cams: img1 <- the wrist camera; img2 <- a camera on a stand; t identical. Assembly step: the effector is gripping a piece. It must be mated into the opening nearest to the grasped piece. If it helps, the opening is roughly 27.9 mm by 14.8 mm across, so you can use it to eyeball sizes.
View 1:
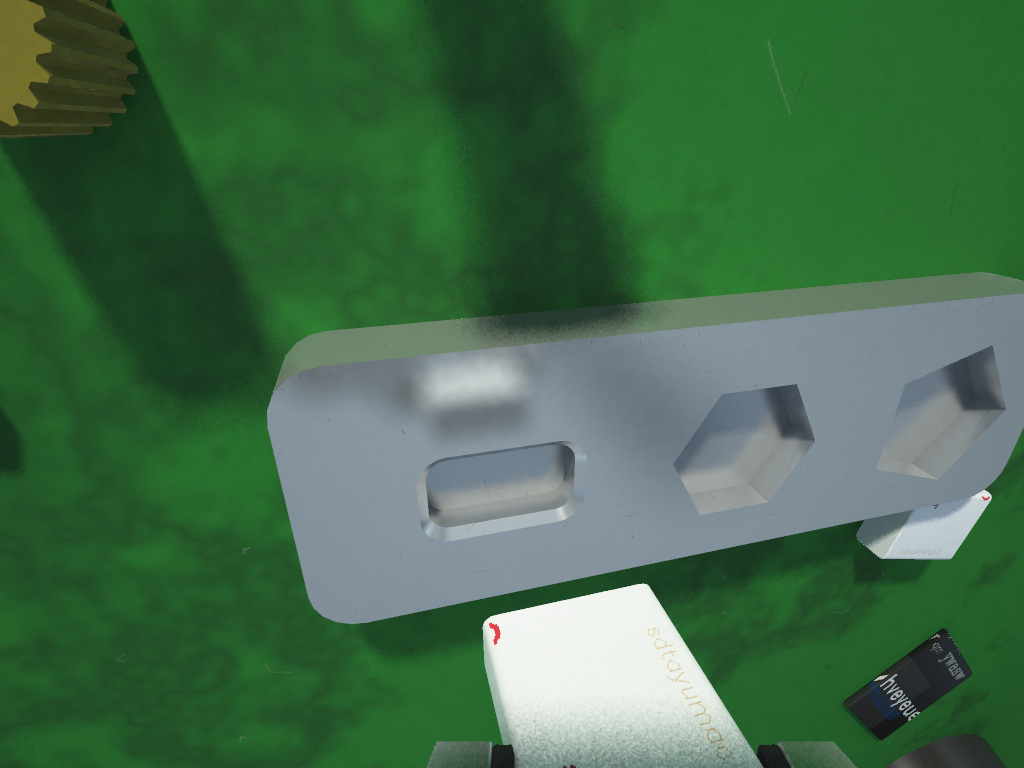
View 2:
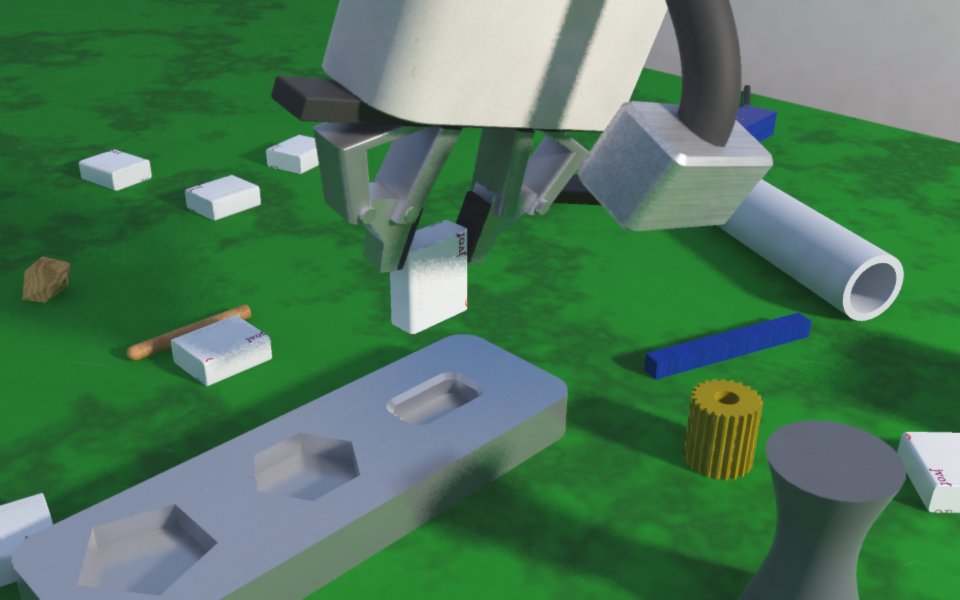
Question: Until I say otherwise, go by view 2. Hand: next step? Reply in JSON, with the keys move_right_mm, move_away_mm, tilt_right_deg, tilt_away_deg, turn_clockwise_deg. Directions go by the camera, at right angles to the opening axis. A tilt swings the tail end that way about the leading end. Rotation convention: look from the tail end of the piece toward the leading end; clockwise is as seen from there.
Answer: {"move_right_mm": 1.5, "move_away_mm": 0.5, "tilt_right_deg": 0, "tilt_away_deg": 0, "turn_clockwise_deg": 0}
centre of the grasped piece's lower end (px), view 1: (567, 624)
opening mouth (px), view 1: (505, 491)
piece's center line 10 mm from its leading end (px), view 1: (596, 693)
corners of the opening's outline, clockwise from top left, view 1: (425, 469), (579, 446), (575, 511), (431, 537)
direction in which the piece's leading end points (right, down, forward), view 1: [-0.25, -0.42, 0.87]
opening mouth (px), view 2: (435, 397)
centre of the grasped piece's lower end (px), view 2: (429, 316)
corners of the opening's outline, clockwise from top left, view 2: (386, 405), (451, 372), (483, 389), (418, 424)
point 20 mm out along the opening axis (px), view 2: (435, 343)
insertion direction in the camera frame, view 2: [-0.01, 0.88, 0.48]
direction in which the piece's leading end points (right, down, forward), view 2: [-0.01, 0.88, 0.48]
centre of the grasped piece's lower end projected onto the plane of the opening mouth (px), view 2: (431, 398)
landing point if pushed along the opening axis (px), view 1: (512, 493)
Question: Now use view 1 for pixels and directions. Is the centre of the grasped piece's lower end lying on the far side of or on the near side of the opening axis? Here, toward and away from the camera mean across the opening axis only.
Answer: far side
